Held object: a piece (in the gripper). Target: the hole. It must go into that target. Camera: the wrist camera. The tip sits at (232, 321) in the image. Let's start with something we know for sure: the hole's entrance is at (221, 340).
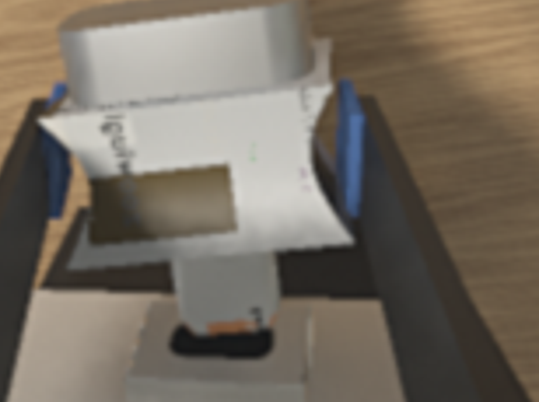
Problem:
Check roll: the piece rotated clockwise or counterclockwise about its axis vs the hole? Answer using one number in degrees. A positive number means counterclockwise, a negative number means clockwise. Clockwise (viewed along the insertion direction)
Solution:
4

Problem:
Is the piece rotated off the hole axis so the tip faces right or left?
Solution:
right

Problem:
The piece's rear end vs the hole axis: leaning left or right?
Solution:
left

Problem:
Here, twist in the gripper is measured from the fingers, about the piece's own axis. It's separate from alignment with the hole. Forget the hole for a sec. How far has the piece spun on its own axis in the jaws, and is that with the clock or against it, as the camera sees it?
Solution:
6 degrees with the clock

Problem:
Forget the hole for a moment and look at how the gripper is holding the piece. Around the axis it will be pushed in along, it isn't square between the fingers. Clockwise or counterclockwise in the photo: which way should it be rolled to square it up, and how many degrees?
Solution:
counterclockwise, 6 degrees

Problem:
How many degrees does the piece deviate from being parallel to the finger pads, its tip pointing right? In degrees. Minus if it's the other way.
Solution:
8

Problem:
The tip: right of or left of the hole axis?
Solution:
right

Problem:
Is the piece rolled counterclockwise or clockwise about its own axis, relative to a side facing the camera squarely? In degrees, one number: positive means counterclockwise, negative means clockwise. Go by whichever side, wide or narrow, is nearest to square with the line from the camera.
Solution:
-9

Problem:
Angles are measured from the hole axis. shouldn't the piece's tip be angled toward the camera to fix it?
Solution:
no

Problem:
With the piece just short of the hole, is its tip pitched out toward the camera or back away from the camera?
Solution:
Out toward the camera
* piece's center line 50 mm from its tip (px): (193, 70)
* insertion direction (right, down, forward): [0.07, 0.93, 0.35]
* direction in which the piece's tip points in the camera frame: [0.15, 0.97, 0.19]
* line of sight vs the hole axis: 52 deg
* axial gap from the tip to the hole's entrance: 4.2 mm
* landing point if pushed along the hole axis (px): (234, 339)
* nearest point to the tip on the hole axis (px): (220, 321)
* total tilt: 10 deg
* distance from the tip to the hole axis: 2.4 mm
